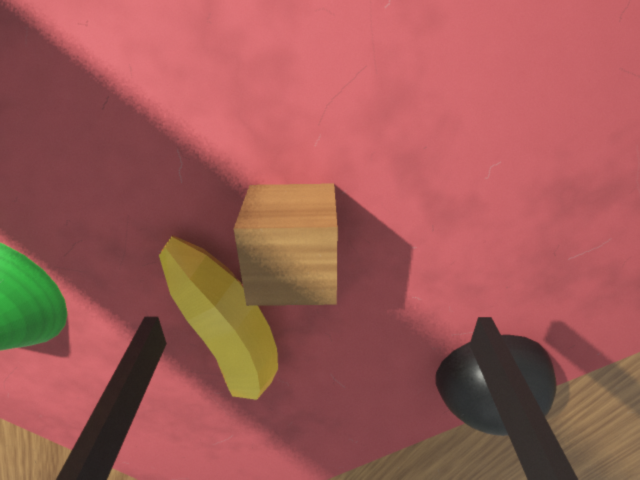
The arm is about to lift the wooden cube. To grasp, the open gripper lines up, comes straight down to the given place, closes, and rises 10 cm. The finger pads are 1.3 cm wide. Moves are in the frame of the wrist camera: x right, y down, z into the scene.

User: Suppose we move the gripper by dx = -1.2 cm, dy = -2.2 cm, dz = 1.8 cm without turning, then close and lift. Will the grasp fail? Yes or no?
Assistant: No
